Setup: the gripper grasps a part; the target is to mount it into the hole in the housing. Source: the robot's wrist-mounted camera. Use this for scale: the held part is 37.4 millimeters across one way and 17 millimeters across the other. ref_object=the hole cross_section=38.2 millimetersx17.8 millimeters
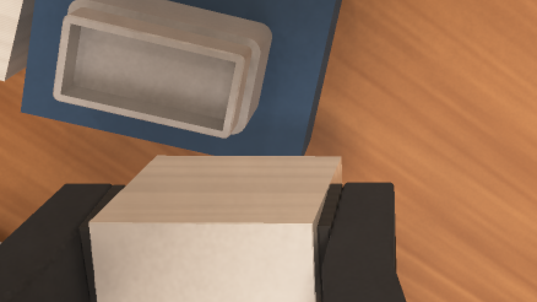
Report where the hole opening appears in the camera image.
(148,78)
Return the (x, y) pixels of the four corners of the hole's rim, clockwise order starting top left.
(70,23), (236,62), (222,131), (60,94)
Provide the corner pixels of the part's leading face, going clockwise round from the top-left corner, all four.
(157,155), (341,155), (344,233), (163,232)
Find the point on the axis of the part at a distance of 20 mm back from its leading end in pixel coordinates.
(222,240)
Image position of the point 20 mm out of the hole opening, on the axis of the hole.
(114,110)
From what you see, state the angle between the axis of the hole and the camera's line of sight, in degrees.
27°
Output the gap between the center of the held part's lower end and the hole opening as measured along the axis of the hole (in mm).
29.8 mm
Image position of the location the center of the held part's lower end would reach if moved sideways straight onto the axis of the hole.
(95,128)
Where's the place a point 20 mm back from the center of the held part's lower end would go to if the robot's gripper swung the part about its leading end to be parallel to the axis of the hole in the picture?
(225,246)
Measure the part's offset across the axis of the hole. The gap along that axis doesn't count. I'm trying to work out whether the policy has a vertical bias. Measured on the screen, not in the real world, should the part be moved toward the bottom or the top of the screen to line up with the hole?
Top
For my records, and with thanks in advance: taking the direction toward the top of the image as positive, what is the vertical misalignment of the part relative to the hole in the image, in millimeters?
-14.9 mm
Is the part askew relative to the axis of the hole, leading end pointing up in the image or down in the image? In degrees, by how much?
Down, 3°
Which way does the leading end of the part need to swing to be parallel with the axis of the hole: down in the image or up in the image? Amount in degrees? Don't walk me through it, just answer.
Up, 3°
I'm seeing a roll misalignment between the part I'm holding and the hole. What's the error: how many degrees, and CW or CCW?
14° CCW
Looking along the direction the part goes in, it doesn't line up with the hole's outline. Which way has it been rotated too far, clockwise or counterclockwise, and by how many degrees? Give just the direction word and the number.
counterclockwise 14
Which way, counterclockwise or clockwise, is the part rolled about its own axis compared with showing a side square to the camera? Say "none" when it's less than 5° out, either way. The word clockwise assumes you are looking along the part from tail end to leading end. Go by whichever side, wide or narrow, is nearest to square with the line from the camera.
Counterclockwise
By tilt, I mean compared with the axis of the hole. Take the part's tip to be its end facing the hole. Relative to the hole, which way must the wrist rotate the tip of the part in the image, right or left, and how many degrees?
Left, 2 degrees
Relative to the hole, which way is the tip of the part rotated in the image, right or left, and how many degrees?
Right, 2 degrees
